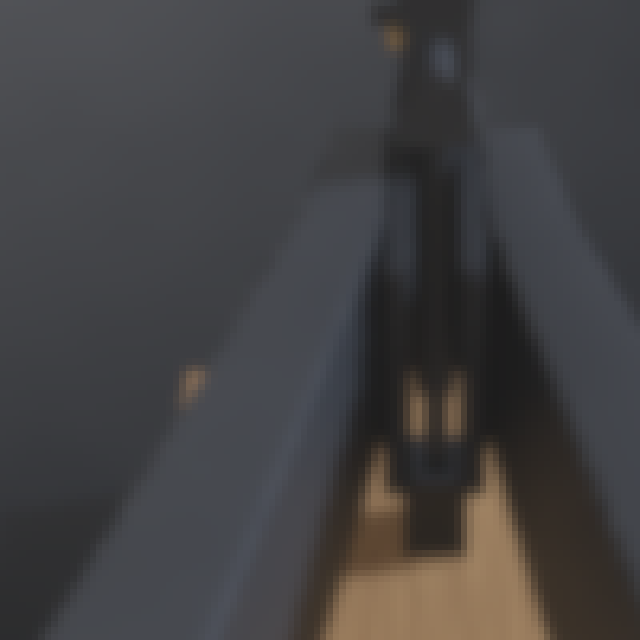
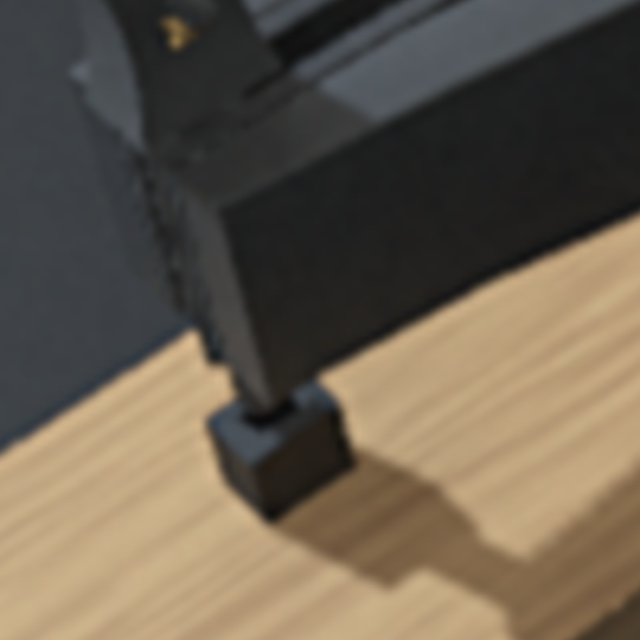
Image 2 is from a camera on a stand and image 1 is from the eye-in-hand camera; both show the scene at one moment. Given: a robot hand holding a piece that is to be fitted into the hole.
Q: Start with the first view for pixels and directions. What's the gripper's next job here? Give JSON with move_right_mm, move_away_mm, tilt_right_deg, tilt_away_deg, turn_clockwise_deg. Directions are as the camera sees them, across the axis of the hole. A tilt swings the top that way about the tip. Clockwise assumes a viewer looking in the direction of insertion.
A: {"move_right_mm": 0.0, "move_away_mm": 0.0, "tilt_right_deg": 0, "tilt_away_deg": 0, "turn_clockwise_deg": 0}

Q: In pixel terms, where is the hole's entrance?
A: (435, 459)

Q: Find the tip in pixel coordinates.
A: (435, 445)

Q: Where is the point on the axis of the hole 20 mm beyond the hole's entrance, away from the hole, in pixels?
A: (435, 255)

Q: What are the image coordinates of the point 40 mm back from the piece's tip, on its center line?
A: (435, 17)

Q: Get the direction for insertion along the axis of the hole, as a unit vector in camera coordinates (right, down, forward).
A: [0.00, 0.93, 0.36]

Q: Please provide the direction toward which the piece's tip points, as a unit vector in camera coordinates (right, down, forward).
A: [0.00, 0.93, 0.36]

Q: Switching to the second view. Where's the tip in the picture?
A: (268, 396)

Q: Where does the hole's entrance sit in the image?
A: (272, 409)

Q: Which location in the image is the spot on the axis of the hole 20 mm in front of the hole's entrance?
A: (220, 215)

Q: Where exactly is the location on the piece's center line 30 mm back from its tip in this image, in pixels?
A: (186, 94)

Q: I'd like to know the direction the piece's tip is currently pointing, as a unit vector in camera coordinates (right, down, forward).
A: [0.11, 0.71, 0.70]

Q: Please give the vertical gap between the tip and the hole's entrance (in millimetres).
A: 1.5 mm

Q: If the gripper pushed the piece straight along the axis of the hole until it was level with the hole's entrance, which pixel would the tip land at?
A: (272, 409)

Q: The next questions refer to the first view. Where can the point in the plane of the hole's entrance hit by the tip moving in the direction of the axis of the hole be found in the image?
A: (435, 459)
